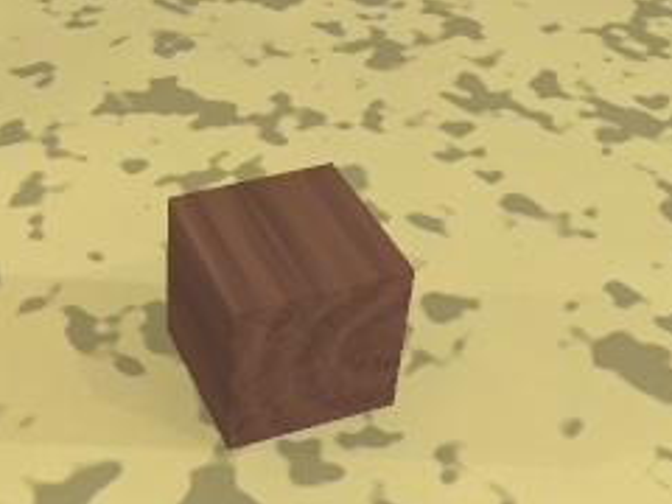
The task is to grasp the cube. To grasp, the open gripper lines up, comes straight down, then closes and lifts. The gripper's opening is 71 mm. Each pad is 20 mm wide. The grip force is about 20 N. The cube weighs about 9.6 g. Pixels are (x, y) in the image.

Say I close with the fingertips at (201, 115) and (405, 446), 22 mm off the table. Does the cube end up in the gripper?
Yes.
